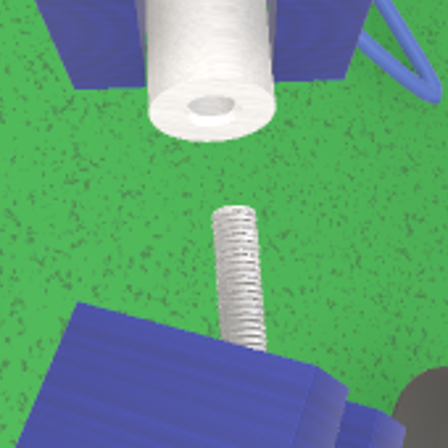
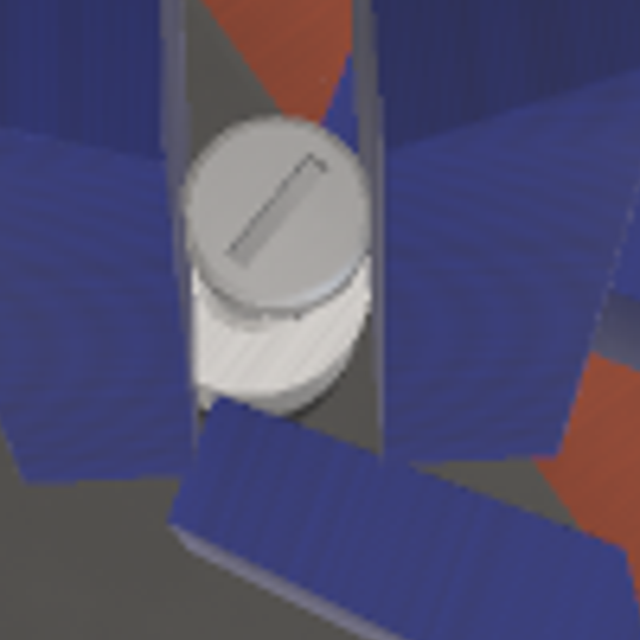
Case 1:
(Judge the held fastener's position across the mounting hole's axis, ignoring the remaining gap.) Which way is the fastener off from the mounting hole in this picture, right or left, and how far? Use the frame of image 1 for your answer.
Right, 1 mm
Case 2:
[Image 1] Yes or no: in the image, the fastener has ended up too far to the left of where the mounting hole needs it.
No
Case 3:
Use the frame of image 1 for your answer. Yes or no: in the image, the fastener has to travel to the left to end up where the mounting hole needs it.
Yes
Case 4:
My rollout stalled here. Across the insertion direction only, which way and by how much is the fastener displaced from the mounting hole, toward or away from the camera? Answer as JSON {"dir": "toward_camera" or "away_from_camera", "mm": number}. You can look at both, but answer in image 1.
{"dir": "toward_camera", "mm": 2}
